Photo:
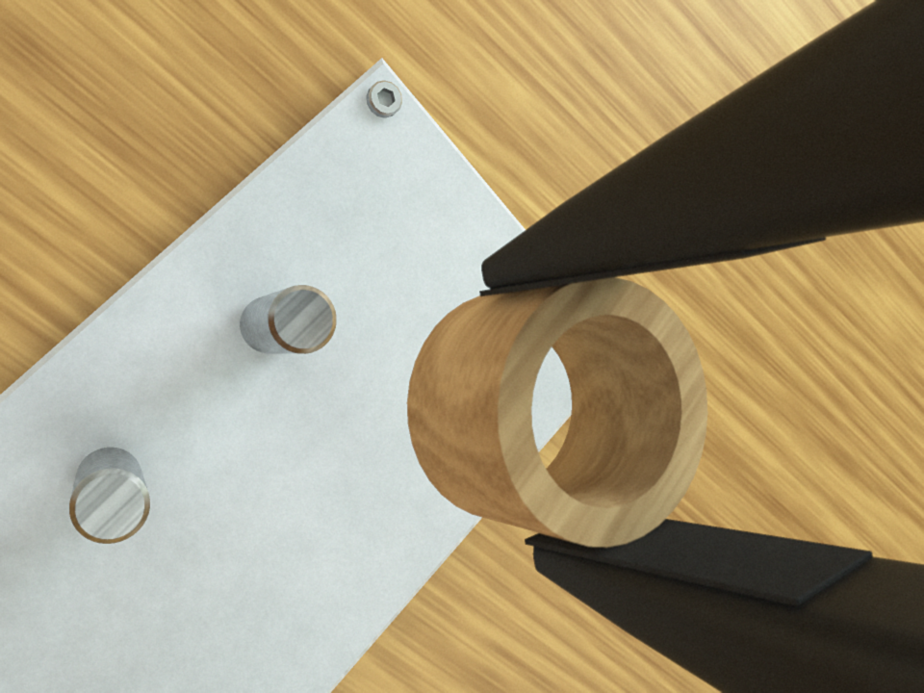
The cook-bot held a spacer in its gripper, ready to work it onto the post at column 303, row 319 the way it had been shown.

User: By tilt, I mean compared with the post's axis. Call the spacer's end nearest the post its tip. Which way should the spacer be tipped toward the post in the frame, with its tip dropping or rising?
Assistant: rising
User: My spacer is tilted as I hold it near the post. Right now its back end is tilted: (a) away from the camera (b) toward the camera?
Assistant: a
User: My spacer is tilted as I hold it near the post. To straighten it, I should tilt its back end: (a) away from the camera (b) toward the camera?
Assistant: b
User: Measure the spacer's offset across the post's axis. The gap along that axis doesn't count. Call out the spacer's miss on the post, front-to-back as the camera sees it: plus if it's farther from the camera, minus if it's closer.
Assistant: +22.1 mm
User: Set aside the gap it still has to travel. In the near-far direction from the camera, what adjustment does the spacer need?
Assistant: Move it nearer the camera.
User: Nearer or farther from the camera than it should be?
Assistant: farther
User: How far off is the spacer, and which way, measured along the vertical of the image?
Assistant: 10.4 mm toward the bottom
